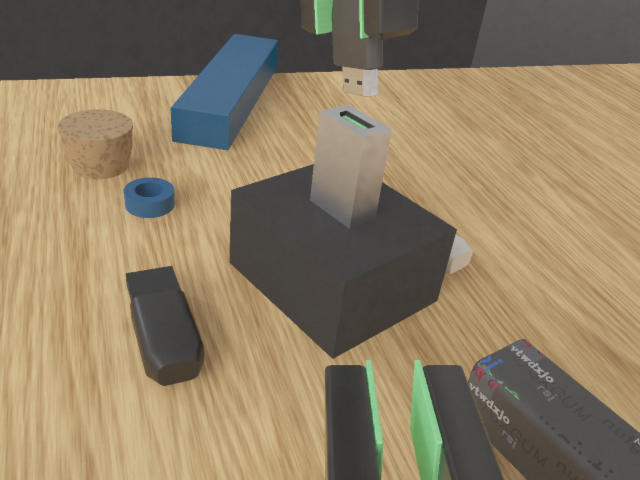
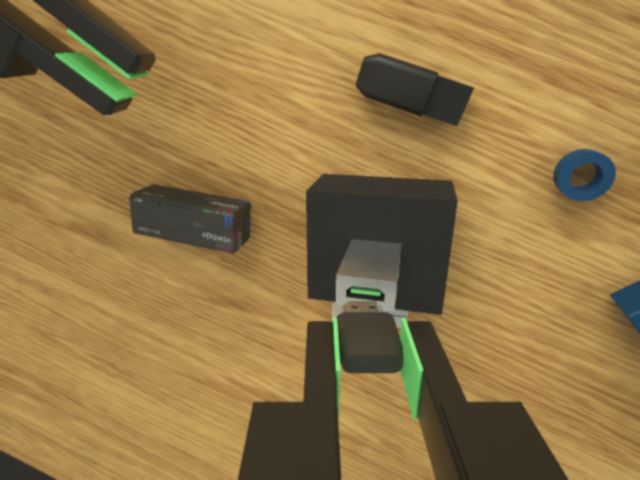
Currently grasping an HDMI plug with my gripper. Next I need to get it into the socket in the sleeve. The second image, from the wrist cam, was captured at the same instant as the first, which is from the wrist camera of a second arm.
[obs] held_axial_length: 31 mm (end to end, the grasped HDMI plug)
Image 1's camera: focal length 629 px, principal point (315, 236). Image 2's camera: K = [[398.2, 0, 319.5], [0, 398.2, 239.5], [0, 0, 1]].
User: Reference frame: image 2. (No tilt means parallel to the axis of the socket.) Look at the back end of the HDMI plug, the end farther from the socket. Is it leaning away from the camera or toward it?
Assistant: Toward it
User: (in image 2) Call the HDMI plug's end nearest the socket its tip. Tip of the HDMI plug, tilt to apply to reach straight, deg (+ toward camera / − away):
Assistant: 2.4°
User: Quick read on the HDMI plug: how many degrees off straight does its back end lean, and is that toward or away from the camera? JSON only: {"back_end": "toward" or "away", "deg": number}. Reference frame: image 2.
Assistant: {"back_end": "toward", "deg": 2.4}
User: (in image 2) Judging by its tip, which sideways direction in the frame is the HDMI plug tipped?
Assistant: Left
